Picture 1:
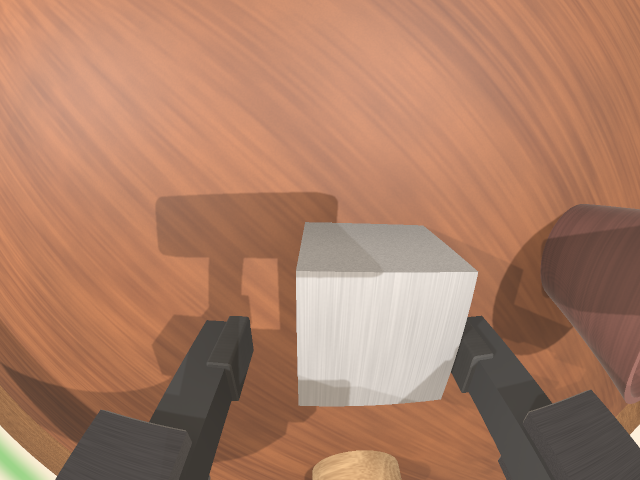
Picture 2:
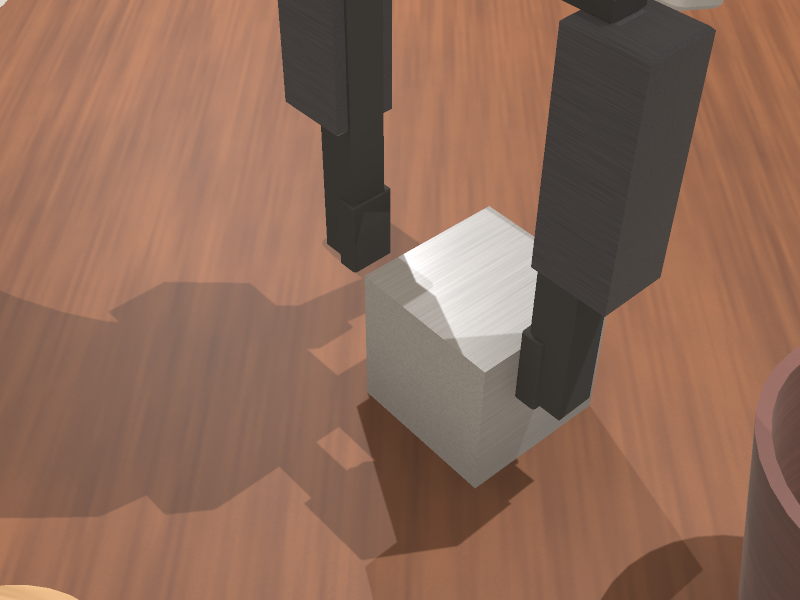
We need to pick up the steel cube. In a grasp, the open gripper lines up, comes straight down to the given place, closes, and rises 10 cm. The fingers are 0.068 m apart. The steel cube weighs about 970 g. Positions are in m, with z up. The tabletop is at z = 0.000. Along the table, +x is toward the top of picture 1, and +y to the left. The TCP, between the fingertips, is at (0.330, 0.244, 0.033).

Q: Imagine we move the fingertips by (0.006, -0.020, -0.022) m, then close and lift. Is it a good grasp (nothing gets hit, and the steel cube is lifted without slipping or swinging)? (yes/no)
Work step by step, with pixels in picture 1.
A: Open fingertips: (311, 291) and (467, 287)
Their height above the table: 0.011 m
Way in: a finger hits the steel cube at (296, 332).
Answer: no
